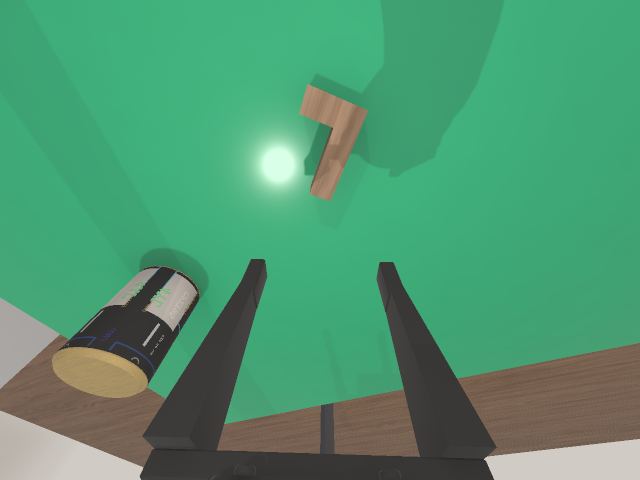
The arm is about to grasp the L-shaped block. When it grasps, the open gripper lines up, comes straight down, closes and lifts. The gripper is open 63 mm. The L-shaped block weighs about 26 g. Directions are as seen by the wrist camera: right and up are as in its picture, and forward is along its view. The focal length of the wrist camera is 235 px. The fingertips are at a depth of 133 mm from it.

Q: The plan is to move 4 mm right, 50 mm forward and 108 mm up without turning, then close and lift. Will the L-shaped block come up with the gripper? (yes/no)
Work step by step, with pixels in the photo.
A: Open fingertips: (285, 122) and (366, 123)
Their height above the table: 7 mm
Way in: clear.
The fingers overlap it by 16 mm from their tips.
Width at the pads: 45 mm
Once gripped, the pads press on it about 20° from head-on.
Weight: about 26 g
Center of mass: (332, 141), 14 mm horizontally from the middle of where it's gripped
The pads can hold that.
Answer: yes
